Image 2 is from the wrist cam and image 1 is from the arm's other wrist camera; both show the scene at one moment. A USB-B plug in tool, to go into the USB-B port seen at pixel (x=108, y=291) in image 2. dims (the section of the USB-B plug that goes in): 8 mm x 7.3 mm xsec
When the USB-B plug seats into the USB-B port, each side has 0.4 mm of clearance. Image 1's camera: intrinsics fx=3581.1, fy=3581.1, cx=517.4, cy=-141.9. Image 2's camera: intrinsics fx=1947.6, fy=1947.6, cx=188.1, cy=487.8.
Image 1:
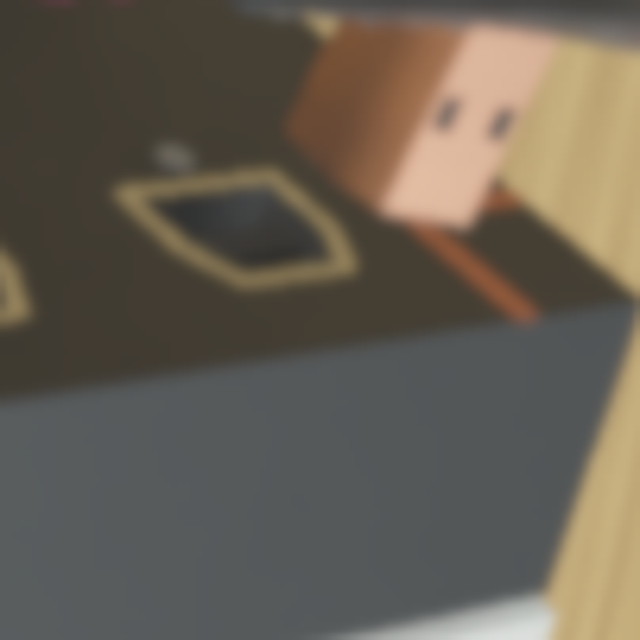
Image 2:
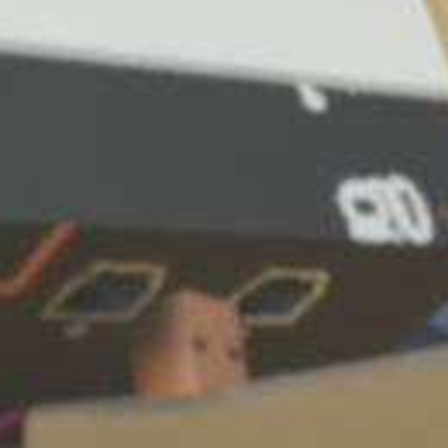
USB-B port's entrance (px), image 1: (246, 229)
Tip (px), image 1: (382, 183)
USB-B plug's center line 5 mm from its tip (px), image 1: (426, 94)
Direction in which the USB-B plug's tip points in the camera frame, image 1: [-0.43, 0.88, 0.22]
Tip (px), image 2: (187, 316)
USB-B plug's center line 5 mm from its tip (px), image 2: (193, 362)
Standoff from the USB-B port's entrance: 8 mm
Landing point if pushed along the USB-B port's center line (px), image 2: (162, 240)
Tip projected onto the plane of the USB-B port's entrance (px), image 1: (338, 327)
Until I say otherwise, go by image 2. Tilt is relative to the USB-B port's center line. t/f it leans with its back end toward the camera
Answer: true
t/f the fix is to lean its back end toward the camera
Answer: false
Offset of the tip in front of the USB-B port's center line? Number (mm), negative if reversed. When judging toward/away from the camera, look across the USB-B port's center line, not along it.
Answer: 7
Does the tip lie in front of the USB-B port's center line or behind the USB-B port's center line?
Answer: In front
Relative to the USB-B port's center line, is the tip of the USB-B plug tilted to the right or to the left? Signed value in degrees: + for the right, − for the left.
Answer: 9
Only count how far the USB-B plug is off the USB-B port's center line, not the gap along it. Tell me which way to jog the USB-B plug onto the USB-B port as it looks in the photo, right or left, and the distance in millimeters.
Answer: Left, 6 millimeters
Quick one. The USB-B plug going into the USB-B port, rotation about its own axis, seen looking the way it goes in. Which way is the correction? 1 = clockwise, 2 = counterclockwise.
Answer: 2
